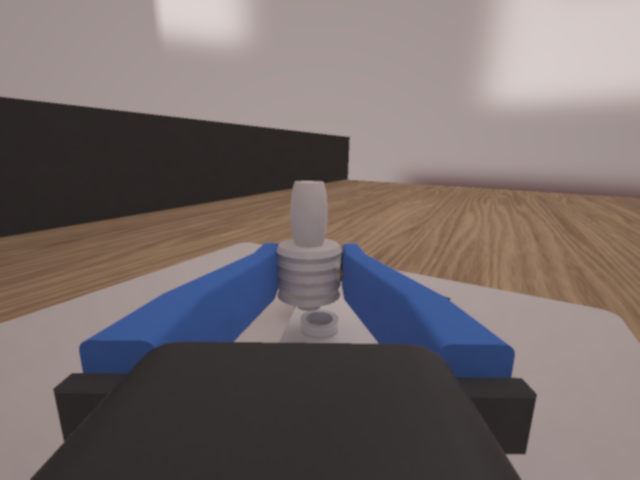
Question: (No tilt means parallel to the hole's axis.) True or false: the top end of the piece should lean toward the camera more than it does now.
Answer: True
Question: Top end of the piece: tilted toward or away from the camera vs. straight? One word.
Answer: away
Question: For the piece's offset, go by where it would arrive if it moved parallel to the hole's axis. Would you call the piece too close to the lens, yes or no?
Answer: Yes
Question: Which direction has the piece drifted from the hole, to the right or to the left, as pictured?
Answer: It has drifted to the left.
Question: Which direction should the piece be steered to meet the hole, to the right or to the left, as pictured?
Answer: It should be steered to the right.
